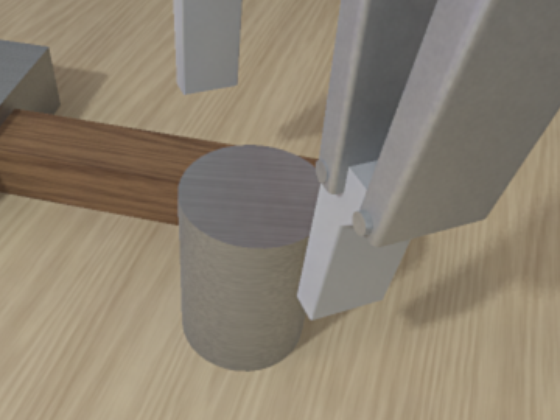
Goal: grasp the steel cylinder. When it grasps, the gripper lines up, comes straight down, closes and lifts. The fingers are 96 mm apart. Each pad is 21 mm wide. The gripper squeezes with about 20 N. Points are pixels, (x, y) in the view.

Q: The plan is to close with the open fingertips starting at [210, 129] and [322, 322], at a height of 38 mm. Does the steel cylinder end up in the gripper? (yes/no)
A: yes
